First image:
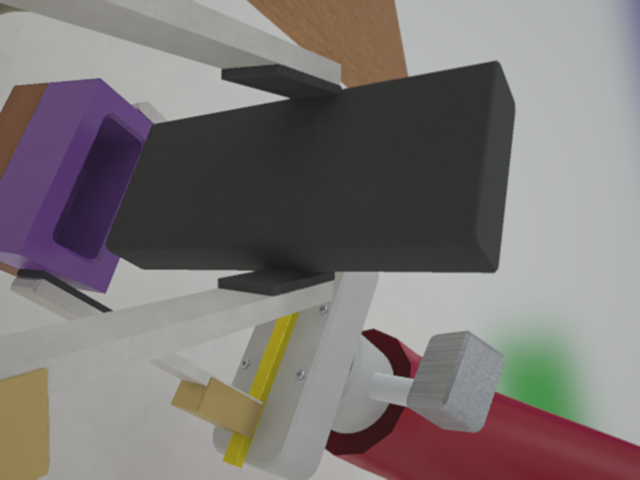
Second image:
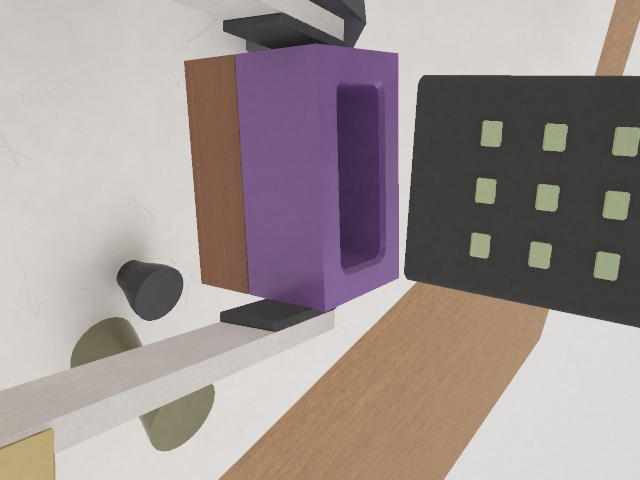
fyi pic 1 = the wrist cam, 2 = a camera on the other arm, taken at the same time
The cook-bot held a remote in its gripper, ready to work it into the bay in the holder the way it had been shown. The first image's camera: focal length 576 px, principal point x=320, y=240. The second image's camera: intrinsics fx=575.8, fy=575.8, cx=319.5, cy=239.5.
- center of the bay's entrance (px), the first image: x=103, y=188
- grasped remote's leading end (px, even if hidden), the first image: x=149, y=195
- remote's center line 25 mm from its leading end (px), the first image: x=207, y=190
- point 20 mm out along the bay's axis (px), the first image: x=146, y=190
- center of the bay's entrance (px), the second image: x=363, y=176
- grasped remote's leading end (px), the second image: x=425, y=178
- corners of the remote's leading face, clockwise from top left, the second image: x=418, y=76, x=447, y=81, x=432, y=263, x=403, y=279
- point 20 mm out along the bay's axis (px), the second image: x=434, y=180
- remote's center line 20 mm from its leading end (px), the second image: x=513, y=188
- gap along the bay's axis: 19 mm
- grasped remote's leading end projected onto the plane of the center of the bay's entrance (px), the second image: x=357, y=175
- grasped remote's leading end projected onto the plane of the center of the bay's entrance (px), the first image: x=107, y=193
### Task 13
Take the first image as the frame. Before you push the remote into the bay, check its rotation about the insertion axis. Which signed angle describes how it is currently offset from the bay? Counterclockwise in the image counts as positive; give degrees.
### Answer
-2°
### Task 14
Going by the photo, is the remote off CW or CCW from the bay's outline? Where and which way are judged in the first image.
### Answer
It's off 2° CW.
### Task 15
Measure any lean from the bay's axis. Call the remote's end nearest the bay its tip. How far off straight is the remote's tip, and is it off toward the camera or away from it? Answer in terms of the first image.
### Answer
3°, away from the camera
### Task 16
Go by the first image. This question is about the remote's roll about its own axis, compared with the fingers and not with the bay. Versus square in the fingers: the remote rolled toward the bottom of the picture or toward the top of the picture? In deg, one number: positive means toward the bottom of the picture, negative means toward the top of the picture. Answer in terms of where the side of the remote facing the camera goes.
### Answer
-29
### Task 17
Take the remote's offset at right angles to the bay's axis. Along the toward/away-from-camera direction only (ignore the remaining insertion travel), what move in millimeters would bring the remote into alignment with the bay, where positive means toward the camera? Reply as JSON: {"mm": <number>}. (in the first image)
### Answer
{"mm": 2}
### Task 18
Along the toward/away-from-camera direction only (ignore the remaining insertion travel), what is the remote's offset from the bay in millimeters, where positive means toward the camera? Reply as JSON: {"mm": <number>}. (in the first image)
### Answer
{"mm": -2}
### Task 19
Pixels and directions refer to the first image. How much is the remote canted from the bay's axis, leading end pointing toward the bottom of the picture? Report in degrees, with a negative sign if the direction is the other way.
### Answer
+6
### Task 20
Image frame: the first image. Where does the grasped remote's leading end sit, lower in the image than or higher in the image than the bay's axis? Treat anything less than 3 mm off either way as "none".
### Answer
none
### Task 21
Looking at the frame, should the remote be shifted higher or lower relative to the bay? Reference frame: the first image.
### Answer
Higher
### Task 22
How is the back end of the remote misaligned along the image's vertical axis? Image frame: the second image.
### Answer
Tilted down
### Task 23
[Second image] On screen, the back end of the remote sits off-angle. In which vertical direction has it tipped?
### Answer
Down
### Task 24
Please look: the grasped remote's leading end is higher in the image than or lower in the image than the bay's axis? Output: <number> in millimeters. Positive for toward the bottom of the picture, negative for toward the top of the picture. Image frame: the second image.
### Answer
0
